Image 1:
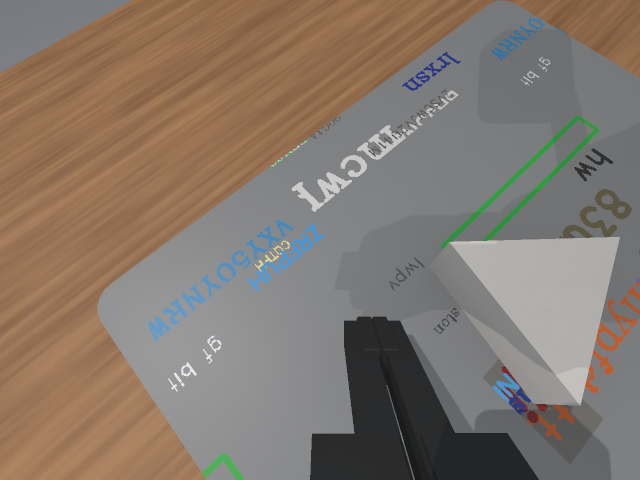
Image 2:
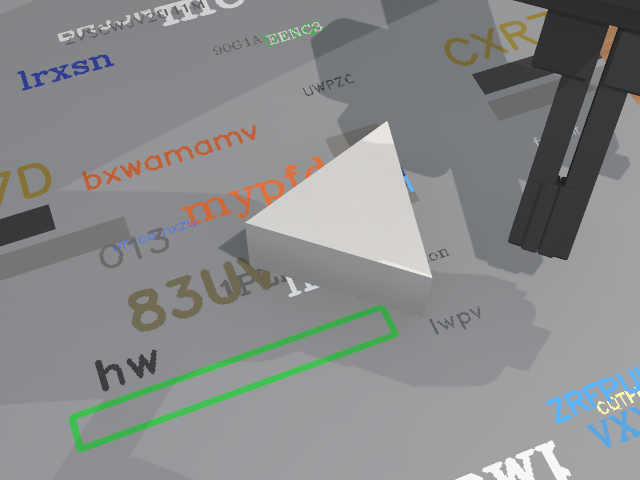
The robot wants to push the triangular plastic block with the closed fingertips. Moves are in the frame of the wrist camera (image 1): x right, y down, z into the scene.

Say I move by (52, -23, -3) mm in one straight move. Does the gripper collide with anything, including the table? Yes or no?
Yes
